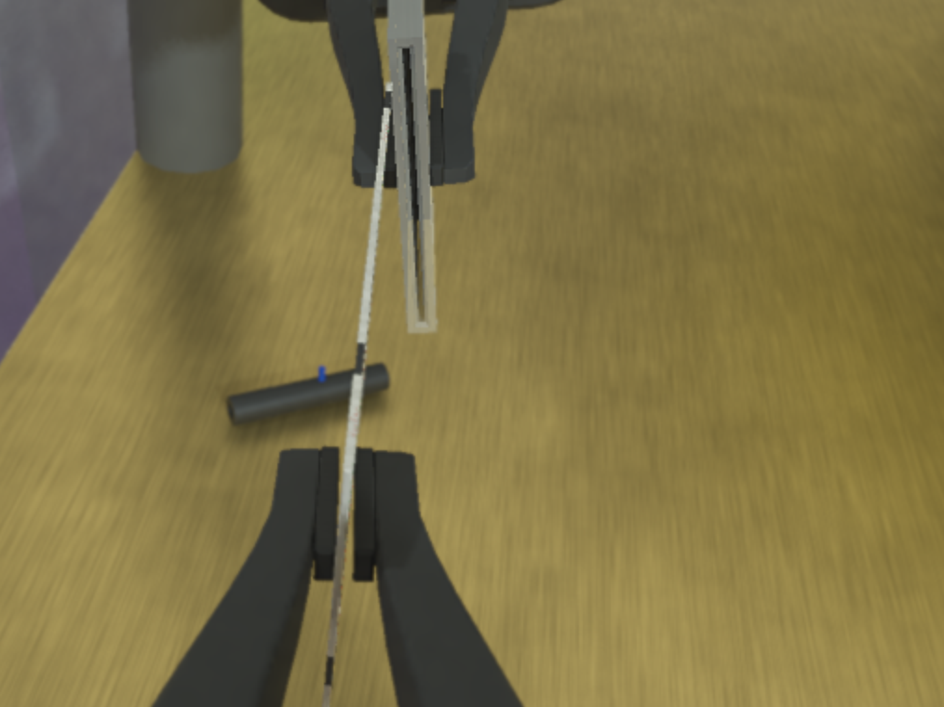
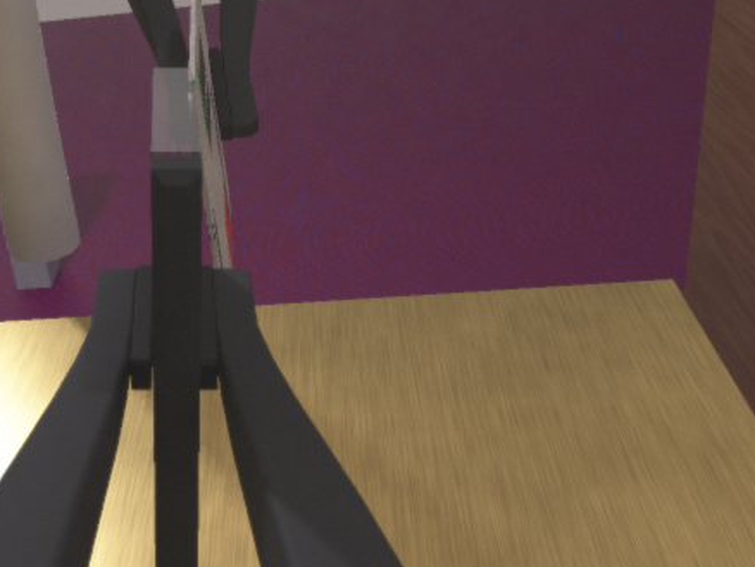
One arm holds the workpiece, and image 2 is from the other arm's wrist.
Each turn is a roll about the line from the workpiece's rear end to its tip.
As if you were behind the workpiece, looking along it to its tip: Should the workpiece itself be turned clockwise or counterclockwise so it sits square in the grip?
Counterclockwise
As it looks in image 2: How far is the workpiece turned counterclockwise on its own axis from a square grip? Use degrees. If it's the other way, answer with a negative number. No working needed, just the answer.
3
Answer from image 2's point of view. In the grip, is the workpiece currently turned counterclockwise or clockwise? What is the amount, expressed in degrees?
3 degrees counterclockwise
